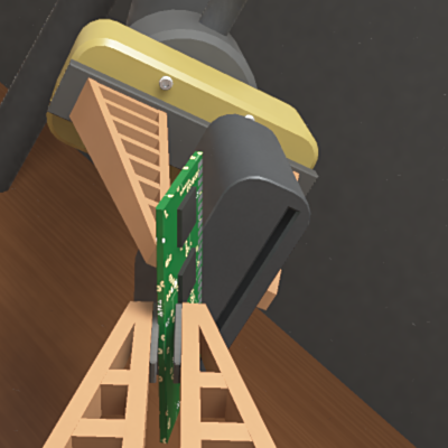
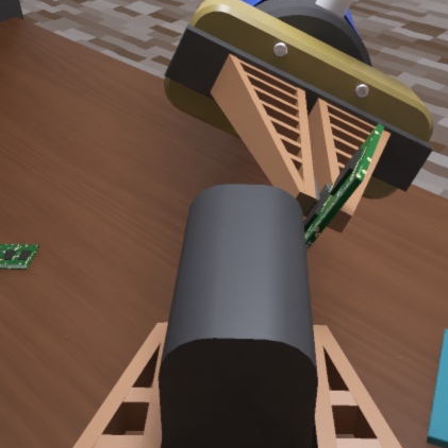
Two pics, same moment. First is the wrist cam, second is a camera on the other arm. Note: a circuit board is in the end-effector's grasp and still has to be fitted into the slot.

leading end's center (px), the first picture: [198, 256]
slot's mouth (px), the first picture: [239, 295]
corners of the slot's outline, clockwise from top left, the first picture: [288, 210], [296, 213], [194, 372], [187, 370]
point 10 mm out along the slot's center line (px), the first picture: [245, 321]
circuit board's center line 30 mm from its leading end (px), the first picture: [162, 331]
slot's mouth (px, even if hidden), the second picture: [217, 304]
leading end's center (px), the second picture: [292, 263]
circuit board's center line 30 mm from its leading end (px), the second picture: [323, 200]
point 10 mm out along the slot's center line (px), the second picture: [219, 273]
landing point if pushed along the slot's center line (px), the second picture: [293, 276]
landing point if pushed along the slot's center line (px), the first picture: [197, 246]
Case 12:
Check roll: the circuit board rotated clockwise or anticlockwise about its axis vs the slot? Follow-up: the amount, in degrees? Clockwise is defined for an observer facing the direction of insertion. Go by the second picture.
anticlockwise, 28.0°
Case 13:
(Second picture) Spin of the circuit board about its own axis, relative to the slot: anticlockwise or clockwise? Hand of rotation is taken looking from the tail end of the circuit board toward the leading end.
anticlockwise
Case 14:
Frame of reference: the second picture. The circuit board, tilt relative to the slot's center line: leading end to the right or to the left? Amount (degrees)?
left, 17.6°
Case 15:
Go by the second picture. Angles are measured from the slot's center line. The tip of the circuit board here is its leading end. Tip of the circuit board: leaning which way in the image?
Left
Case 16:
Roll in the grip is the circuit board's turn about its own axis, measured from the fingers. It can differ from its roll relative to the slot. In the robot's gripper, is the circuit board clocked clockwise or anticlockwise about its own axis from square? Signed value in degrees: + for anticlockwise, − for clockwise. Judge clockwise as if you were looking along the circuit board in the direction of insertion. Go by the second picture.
2.8
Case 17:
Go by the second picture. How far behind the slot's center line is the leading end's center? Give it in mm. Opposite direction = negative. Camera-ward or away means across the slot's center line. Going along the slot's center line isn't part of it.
-8
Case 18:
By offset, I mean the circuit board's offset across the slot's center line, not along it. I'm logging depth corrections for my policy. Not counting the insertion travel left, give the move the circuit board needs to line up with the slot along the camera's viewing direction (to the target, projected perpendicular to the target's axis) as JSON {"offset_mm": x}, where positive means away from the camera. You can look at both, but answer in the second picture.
{"offset_mm": 8}
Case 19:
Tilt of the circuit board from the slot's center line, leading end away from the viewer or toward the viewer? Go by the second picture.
toward
